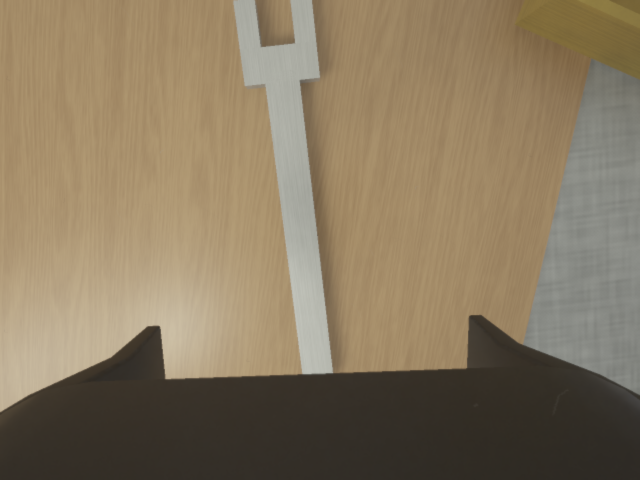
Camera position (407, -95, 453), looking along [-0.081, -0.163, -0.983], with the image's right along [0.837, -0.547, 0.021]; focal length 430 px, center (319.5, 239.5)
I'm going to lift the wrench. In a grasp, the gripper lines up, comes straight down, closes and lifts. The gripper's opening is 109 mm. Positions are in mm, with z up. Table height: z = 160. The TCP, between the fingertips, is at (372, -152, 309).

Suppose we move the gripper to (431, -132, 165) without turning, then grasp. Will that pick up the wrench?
No.

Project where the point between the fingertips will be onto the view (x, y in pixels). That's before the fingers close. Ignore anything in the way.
(371, 188)

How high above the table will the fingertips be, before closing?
5 mm

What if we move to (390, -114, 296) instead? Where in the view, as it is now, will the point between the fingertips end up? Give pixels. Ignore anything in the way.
(300, 230)

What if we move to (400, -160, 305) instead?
(392, 322)

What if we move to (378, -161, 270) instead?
(336, 321)

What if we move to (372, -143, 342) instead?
(301, 377)

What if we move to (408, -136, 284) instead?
(367, 246)

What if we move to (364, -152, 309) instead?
(296, 362)

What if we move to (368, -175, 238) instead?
(332, 330)

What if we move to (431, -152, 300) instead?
(449, 256)
